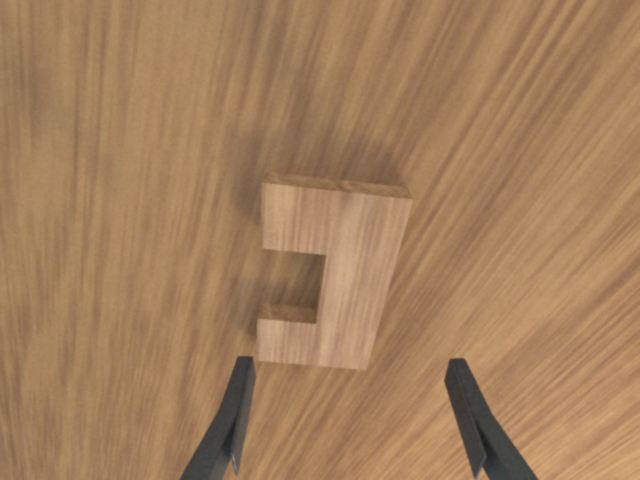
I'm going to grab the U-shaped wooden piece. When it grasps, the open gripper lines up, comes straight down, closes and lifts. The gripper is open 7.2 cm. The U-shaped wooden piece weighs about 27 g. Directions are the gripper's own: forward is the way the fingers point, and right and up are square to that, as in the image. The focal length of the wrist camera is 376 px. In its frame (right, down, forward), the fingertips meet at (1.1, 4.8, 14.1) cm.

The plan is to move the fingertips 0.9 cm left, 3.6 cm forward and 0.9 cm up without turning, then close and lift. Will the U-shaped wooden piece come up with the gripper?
Yes
